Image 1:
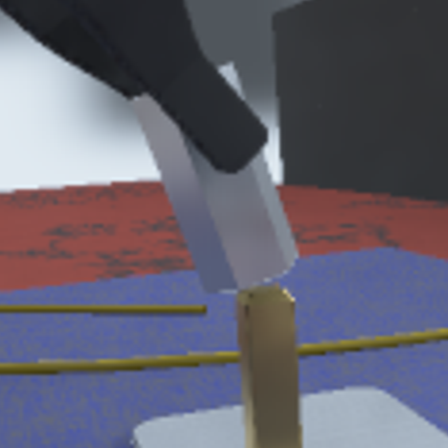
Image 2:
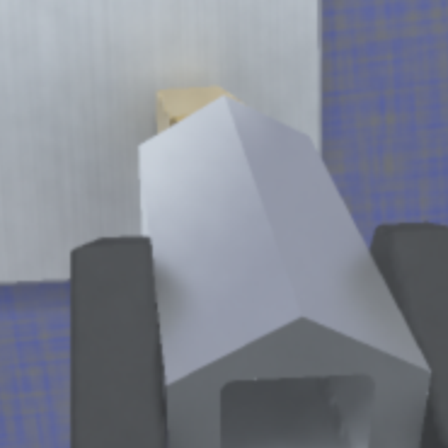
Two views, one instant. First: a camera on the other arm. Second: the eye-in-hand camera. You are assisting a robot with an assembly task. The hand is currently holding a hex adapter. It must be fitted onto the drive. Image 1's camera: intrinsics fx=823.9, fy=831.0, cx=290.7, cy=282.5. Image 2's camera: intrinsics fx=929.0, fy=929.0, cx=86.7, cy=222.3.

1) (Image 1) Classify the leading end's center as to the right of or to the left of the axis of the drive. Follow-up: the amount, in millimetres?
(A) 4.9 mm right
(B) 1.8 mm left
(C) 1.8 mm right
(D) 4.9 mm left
B
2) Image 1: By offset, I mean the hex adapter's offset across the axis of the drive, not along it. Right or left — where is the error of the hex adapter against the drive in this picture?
Left
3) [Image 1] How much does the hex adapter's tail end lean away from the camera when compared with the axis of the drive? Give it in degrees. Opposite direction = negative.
-5
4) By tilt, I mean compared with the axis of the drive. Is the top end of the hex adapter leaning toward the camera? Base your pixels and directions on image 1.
Yes
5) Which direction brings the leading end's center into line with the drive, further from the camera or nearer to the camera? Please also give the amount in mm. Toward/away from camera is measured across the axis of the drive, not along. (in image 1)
Further, 0.6 mm
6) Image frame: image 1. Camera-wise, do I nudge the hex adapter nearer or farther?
farther
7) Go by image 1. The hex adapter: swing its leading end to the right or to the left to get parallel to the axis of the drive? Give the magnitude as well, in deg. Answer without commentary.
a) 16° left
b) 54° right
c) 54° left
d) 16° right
a
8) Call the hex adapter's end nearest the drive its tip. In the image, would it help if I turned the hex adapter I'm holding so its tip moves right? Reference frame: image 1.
No
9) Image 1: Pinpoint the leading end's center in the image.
[253, 274]
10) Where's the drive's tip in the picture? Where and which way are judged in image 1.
[263, 288]
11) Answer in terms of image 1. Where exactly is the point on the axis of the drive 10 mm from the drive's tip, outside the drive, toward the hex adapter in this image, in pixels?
[259, 235]
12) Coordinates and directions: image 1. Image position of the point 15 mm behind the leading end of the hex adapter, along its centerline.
[225, 199]
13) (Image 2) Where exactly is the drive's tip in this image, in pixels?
[217, 161]
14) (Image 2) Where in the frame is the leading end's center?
[223, 183]
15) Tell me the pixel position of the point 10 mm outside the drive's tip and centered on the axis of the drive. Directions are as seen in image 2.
[229, 178]
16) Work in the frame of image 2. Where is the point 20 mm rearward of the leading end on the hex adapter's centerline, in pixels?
[254, 292]
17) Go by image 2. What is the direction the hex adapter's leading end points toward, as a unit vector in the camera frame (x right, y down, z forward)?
[0.00, -0.49, 0.87]
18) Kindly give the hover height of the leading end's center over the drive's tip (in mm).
2.8 mm
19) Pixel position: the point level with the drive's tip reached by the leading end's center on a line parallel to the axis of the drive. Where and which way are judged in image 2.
[220, 178]
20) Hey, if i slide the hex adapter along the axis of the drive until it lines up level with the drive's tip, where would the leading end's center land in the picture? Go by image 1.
[254, 289]
